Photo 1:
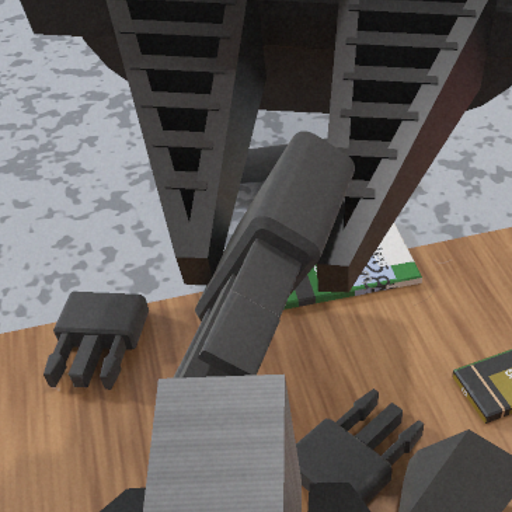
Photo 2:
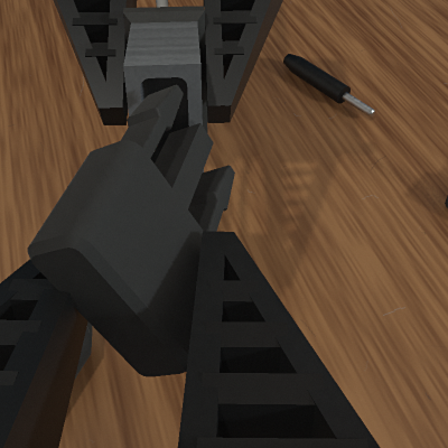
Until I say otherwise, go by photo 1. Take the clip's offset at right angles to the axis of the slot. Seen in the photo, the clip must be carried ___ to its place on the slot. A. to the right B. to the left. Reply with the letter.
A

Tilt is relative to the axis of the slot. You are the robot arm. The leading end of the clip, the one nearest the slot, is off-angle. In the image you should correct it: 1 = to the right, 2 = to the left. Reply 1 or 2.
1

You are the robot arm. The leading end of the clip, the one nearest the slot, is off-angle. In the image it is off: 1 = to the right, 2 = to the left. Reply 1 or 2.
2

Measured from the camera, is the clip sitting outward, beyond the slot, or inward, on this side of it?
Inward

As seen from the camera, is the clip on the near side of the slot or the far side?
near

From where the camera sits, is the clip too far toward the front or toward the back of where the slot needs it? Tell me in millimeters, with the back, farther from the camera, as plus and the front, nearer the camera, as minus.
-1.7 mm
